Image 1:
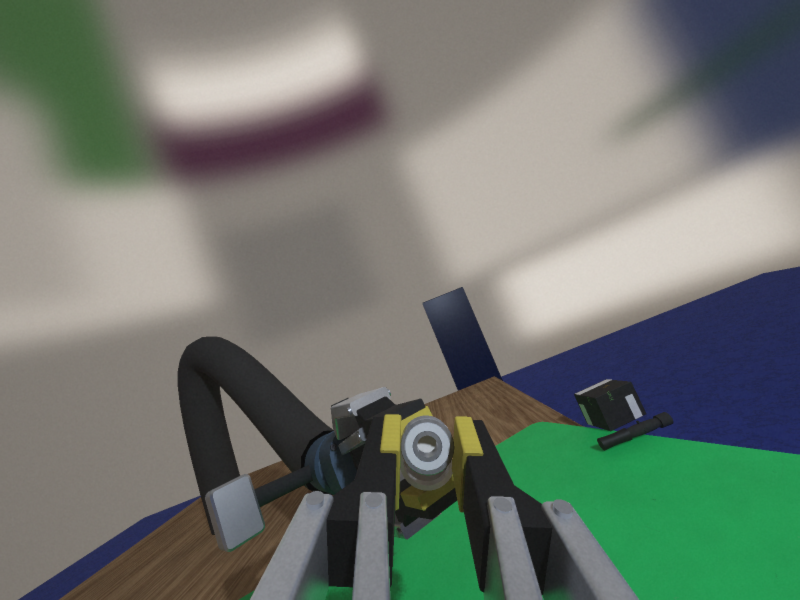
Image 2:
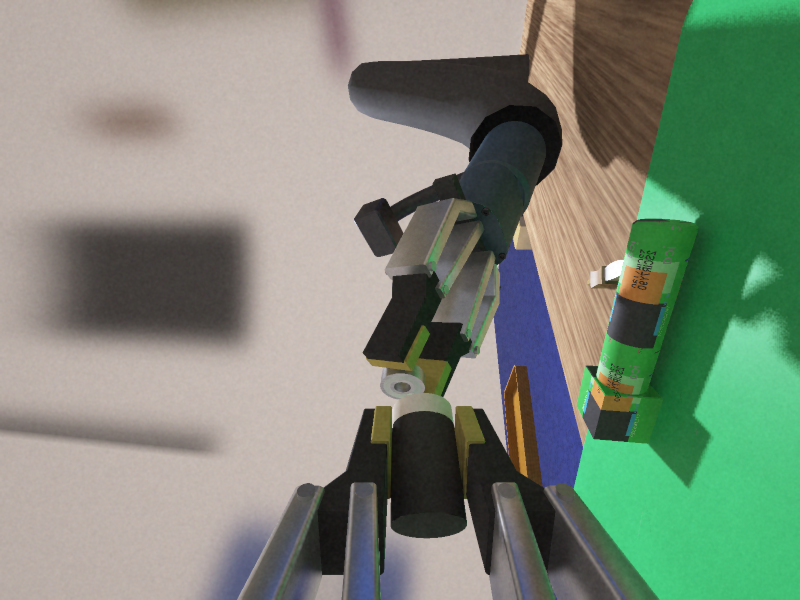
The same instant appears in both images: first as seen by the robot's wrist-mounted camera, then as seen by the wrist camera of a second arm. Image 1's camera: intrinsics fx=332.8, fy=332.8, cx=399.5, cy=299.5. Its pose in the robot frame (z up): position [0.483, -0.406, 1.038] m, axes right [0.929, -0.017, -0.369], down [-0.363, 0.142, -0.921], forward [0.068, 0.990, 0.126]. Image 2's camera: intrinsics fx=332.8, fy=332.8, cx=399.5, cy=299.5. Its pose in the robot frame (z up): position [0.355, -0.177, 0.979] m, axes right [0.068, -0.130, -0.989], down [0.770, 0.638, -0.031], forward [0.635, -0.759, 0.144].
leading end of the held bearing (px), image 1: [426, 442]
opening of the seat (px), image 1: [426, 459]
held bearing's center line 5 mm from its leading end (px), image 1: [427, 445]
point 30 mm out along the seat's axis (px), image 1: [431, 476]
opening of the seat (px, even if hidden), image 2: [422, 410]
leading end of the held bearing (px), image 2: [402, 387]
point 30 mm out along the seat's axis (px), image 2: [418, 355]
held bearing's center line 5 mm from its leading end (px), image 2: [403, 378]
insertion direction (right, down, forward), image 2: [0.00, 0.64, -0.77]
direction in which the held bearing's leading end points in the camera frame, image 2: [-0.07, 0.65, -0.76]
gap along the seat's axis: 13.7 mm
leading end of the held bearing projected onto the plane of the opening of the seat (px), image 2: [402, 414]
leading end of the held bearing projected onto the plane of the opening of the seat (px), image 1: [424, 437]
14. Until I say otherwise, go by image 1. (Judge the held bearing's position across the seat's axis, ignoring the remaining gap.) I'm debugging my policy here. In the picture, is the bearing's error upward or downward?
Upward
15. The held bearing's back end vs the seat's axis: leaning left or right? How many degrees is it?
1 degree right
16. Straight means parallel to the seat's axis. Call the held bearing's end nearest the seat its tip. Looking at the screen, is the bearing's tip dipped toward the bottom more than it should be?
No
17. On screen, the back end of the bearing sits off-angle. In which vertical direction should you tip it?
Up
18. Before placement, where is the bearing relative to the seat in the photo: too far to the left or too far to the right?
It's too far to the left.
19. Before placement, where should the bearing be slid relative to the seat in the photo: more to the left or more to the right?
It should be slid more to the right.
